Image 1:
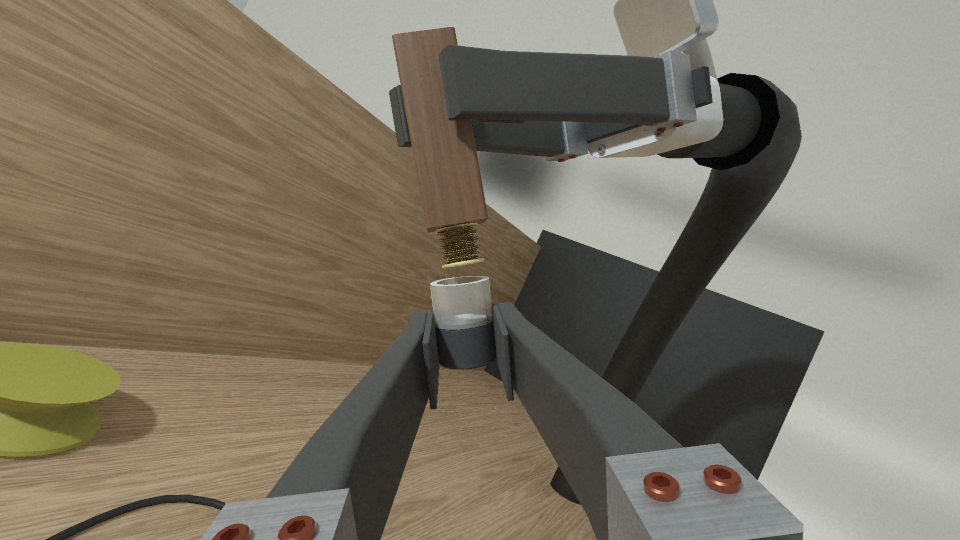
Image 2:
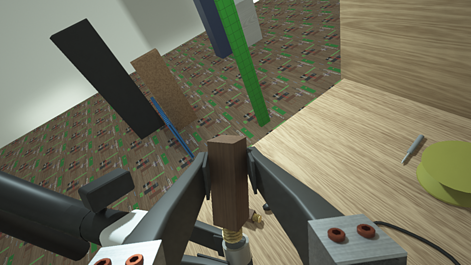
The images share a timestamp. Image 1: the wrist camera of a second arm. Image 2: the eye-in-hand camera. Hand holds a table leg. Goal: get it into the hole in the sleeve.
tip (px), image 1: (463, 264)
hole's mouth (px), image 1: (459, 280)
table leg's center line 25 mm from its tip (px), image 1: (451, 196)
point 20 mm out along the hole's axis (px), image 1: (453, 225)
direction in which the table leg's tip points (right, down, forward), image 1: [0.17, 0.98, 0.03]
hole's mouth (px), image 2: (235, 241)
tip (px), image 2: (232, 236)
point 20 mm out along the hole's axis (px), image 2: (231, 219)
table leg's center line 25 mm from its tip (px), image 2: (231, 207)
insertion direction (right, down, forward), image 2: [0.16, 0.96, 0.22]
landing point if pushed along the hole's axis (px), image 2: (233, 242)
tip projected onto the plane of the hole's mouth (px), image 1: (465, 280)
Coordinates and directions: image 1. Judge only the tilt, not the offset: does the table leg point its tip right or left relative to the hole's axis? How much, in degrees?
4.2 degrees right
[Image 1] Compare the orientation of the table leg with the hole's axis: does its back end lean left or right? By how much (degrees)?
4.2 degrees left
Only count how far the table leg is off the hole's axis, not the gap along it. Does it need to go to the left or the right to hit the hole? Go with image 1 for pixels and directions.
left
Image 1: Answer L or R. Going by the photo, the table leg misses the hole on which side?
R
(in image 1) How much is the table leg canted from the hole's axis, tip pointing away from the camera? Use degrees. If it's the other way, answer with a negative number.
-5.3
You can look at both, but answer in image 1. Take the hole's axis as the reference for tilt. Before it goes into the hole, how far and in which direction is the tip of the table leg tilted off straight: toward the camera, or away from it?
5.3° toward the camera
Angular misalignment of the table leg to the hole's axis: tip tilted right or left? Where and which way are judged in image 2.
left
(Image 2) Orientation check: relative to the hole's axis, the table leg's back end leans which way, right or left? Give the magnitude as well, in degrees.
6.7 degrees right
